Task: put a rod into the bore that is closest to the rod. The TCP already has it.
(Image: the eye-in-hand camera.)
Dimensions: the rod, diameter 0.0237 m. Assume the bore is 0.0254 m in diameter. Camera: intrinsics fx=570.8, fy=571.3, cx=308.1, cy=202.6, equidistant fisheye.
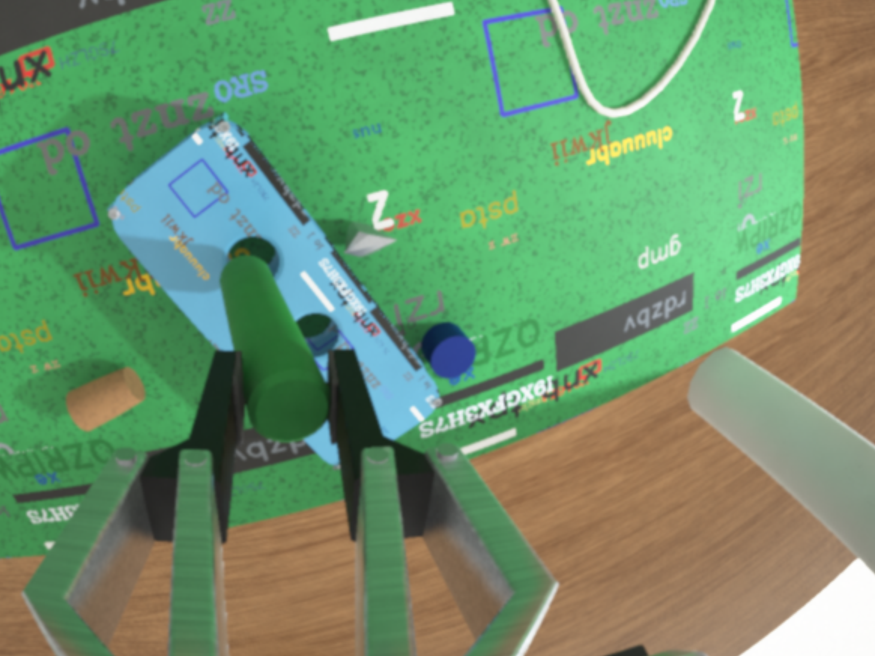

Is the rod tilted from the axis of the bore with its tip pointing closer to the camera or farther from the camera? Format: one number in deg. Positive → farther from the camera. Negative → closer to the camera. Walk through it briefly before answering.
Tip at (245, 279)
50 mm back along its center line: (260, 321)
If it were straight, that would be at (248, 326)
The difference has a component of 4.1 px closer to the camera
At about 2.42 px/mm, that's 4.1 / 2.42 = 1.7 mm
Its tail end leans asin(1.7 / 50) = 2° that way, so its tip points farther from the camera
So: 2

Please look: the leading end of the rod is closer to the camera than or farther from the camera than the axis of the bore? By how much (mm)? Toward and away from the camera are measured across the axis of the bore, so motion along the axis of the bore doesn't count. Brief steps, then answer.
Tip at (245, 279), bore at (253, 262)
Gap along the axis ≈ 9.6 mm
Pushed straight in, it lands at (244, 271)
Its miss has a component of 8.4 px farther from the camera
Scale that way ≈ 2.01 px/mm
Offset = 8.4 / 2.01 = 4.2 mm
So: farther, 4.2 mm
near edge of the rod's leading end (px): (243, 258)
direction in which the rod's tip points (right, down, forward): [-0.21, -0.19, 0.96]
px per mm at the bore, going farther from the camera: 2.0
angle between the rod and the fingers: 11 degrees
